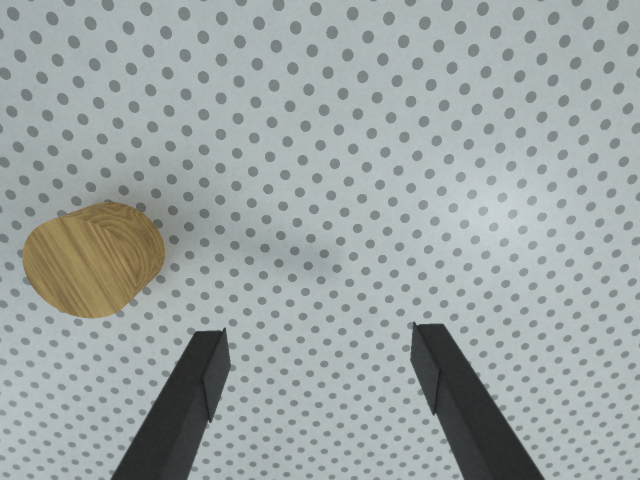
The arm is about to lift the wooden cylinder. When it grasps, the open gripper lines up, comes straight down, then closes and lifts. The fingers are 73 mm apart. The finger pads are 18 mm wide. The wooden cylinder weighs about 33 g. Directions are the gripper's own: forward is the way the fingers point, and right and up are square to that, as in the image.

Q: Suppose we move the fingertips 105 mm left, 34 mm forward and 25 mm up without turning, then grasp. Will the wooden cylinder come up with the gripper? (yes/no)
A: yes

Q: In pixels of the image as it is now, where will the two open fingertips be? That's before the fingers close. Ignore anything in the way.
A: (16, 264) and (172, 259)

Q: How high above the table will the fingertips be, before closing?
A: 19 mm

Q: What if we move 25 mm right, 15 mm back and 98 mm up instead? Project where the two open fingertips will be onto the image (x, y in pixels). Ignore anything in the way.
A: (269, 62) and (549, 55)

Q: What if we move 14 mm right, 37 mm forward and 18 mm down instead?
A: (276, 330) and (416, 325)

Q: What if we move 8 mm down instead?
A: (230, 363) and (410, 357)

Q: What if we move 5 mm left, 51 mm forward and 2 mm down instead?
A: (241, 292) and (375, 288)

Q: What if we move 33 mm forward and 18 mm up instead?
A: (241, 270) and (394, 266)

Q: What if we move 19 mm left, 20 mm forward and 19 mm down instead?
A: (203, 355) and (357, 350)
